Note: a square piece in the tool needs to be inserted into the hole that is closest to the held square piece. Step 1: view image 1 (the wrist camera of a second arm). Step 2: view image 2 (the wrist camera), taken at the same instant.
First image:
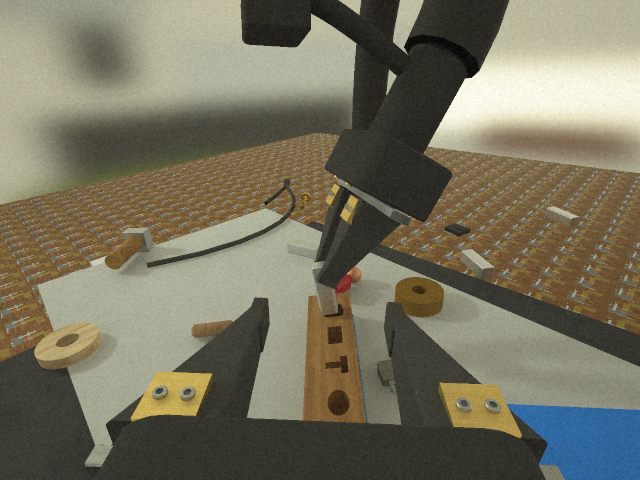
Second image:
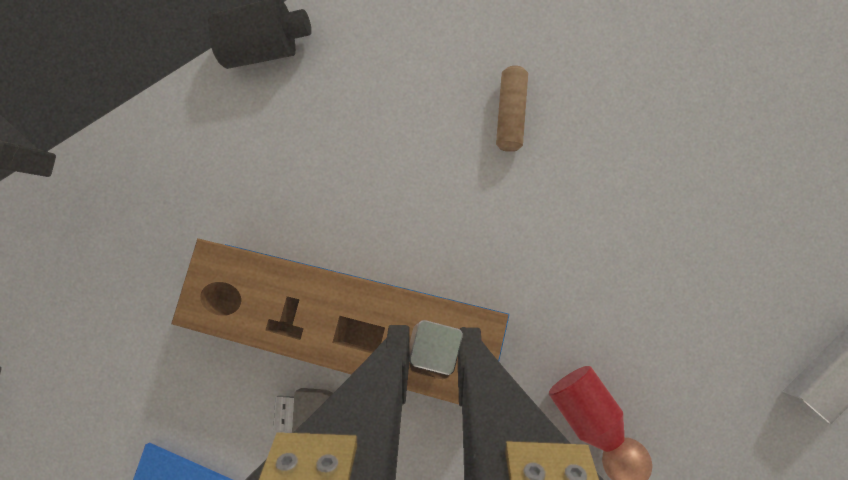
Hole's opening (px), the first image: (333, 310)
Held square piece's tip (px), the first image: (329, 310)
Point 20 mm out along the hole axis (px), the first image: (330, 289)
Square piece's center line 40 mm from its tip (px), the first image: (320, 265)
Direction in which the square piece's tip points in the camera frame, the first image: [0.19, 0.94, 0.28]
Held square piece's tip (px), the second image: (427, 345)
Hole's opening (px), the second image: (432, 354)
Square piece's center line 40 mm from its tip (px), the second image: (436, 347)
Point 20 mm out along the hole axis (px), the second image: (425, 358)
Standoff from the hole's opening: 1.6 mm
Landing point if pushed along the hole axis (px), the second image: (428, 345)
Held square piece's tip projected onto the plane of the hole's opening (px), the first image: (329, 312)
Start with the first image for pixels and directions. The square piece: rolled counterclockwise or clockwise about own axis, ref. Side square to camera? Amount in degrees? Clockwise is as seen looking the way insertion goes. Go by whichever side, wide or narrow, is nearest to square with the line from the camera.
Clockwise, 6°
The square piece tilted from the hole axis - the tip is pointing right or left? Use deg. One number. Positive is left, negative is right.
-4
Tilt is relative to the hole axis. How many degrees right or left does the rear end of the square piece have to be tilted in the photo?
4° right.
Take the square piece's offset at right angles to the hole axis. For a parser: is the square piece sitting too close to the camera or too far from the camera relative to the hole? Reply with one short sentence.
It is too close to the camera.
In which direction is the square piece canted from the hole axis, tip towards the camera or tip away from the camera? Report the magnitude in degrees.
Towards, 10°
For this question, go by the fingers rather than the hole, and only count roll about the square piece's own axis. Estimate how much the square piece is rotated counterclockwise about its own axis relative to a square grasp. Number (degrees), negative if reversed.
-12
